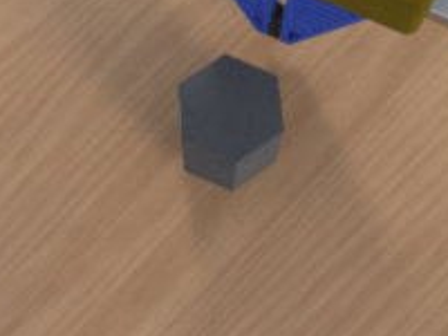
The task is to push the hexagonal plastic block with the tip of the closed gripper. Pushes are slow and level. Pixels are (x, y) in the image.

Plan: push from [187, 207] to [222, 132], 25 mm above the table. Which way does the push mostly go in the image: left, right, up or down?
up

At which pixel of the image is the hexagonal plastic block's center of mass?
[228, 125]

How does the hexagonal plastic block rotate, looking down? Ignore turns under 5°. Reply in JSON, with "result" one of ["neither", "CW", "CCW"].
{"result": "neither"}
